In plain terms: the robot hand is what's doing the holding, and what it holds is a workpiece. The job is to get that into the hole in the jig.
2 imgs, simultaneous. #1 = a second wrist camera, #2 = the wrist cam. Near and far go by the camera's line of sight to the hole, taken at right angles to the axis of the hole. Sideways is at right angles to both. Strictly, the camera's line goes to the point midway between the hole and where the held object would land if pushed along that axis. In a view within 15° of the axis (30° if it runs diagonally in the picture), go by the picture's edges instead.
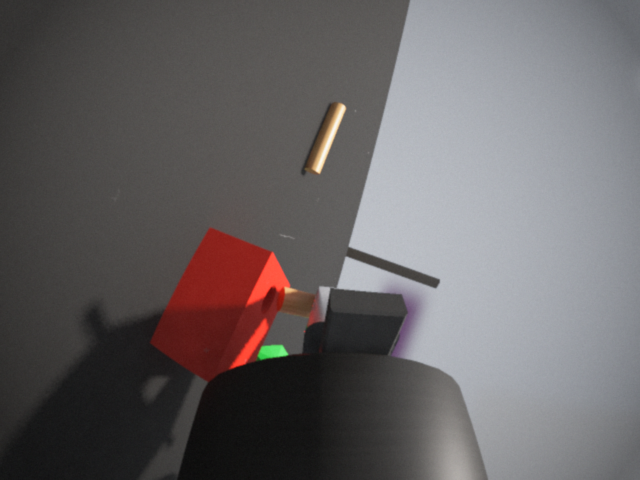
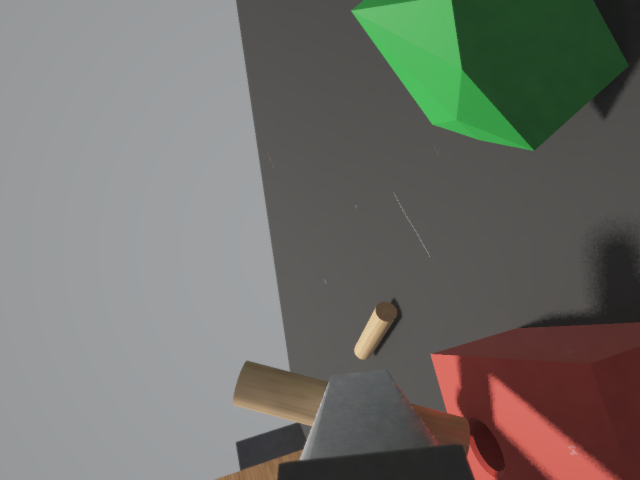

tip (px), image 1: (280, 299)
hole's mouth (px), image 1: (268, 299)
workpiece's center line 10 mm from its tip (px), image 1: (304, 304)
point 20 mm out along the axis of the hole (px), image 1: (318, 320)
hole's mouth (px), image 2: (484, 447)
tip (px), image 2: (461, 441)
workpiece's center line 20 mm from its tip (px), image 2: (370, 416)
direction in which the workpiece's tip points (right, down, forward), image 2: [0.97, 0.23, -0.07]
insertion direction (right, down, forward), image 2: [0.94, -0.19, 0.27]
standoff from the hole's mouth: 3.5 mm
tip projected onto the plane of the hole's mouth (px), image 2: (475, 435)
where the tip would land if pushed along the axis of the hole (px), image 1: (272, 295)
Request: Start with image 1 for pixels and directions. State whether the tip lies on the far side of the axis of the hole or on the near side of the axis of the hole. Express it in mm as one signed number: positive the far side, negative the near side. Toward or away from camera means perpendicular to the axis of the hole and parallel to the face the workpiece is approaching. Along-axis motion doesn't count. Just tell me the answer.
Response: +2.1
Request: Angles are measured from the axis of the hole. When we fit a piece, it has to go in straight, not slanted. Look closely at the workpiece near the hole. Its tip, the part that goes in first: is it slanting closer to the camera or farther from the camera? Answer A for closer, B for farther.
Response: A
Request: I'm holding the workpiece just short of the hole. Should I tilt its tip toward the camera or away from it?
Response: Away from the camera.
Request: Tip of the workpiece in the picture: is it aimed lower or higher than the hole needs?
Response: lower
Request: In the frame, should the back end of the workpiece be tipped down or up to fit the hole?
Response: down
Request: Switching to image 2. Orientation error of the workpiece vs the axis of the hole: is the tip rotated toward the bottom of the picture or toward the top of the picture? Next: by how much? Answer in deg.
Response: down, 31 deg
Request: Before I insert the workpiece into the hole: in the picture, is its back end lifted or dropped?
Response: Lifted
